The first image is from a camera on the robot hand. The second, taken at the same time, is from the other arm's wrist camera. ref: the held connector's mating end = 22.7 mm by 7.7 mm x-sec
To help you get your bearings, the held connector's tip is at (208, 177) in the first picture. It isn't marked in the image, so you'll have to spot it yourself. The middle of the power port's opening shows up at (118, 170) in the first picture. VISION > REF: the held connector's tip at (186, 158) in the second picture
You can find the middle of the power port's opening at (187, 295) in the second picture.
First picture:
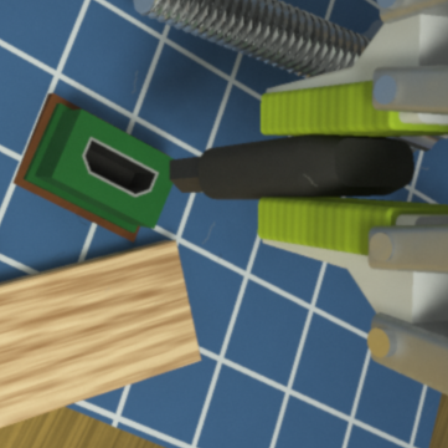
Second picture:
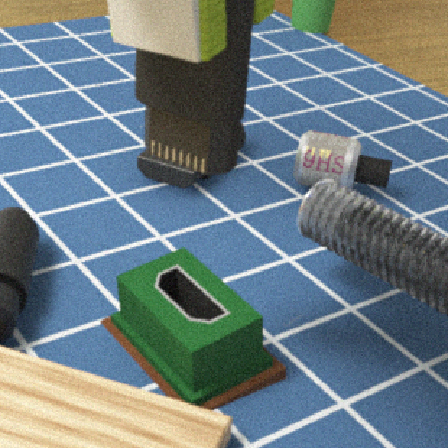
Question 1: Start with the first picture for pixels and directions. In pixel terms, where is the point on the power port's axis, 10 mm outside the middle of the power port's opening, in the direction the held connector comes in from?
(134, 170)

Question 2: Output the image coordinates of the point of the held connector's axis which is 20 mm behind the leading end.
(265, 172)

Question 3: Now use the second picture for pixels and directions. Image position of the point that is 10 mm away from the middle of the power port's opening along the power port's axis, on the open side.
(185, 265)

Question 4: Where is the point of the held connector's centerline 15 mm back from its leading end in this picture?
(189, 99)

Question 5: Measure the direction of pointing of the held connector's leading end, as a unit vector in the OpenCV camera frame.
[-0.09, 0.84, 0.54]

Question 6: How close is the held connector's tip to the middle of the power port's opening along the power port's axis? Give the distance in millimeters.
43.2 mm

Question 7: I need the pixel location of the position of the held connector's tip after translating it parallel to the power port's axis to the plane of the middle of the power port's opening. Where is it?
(193, 300)

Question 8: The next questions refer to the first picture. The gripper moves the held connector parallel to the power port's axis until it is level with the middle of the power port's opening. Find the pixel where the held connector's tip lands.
(125, 173)

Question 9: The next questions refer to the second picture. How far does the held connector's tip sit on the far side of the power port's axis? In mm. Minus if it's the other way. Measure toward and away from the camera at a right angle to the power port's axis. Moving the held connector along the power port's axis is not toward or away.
-2.1

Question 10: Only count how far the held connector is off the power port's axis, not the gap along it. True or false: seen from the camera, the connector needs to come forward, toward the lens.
False

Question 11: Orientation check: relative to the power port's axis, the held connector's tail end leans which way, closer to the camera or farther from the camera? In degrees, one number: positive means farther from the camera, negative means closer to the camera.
1.9

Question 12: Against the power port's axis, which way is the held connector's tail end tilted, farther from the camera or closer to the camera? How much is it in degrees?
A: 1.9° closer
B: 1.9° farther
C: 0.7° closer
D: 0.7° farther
B

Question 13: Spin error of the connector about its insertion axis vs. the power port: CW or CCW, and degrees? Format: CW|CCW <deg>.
CCW 24.1

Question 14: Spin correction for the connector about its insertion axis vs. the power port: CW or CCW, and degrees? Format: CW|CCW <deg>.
CW 24.1

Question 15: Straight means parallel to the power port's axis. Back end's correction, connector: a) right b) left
b

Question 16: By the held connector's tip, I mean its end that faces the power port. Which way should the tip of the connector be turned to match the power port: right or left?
Right
